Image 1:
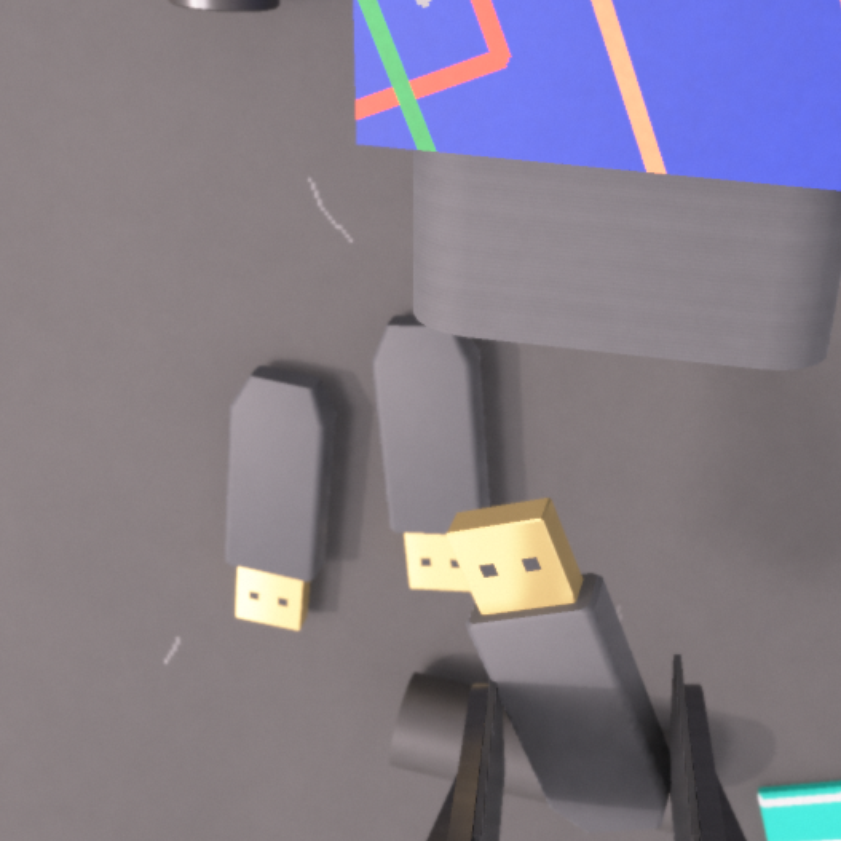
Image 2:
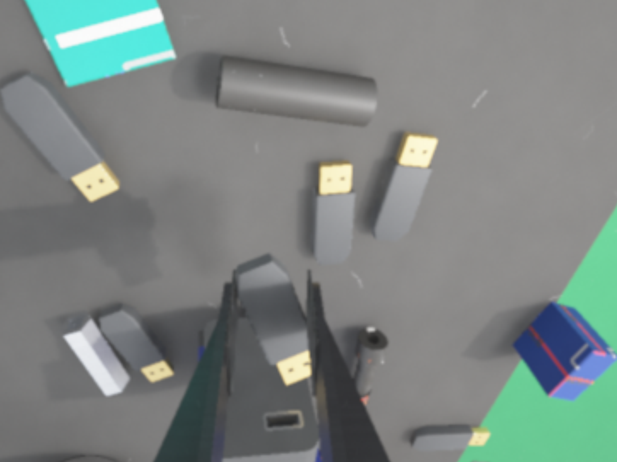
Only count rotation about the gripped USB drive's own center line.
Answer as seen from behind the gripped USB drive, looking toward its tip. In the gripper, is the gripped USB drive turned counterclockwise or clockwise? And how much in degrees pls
counterclockwise, 12°

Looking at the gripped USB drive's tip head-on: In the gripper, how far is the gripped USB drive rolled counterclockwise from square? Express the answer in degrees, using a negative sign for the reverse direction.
-12

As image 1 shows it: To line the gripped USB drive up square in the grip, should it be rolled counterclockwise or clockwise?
counterclockwise

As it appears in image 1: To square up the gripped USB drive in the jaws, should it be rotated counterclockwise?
yes
